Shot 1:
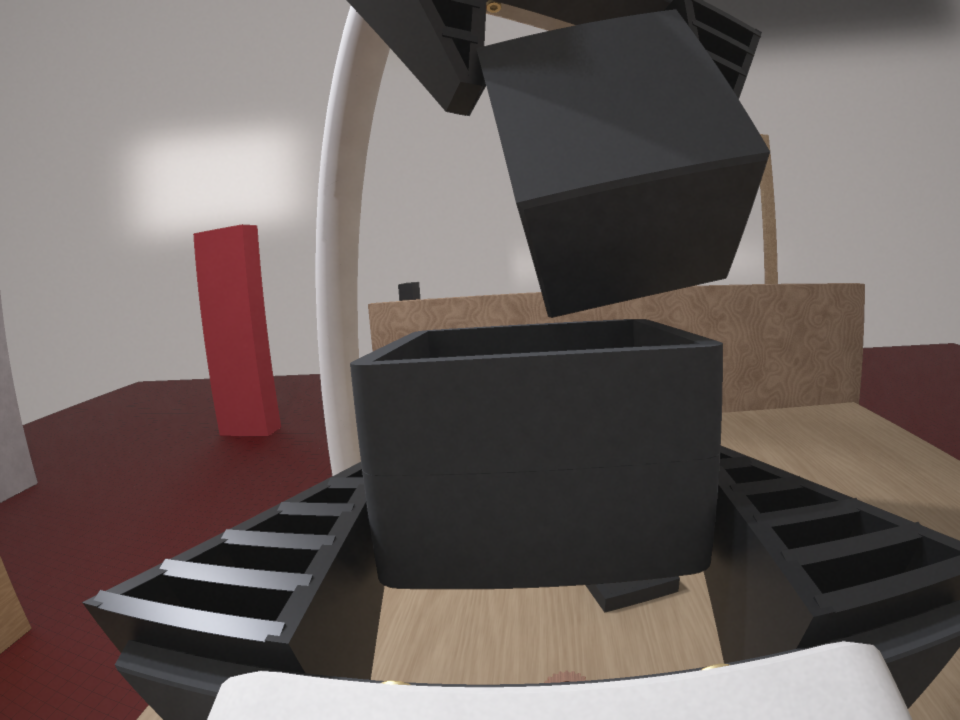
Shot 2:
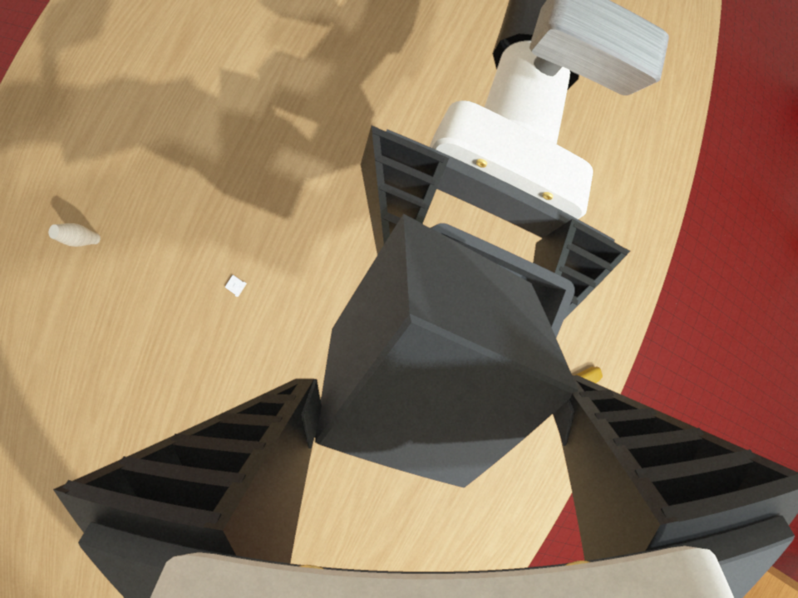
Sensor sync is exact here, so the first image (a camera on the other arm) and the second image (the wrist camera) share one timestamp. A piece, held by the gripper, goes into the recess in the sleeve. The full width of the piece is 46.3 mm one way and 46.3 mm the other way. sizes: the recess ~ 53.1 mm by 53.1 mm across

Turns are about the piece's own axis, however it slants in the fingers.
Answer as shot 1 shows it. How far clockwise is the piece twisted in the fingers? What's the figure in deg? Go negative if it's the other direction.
-33
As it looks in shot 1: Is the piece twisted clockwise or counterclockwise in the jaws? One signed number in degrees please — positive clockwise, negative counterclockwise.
-33
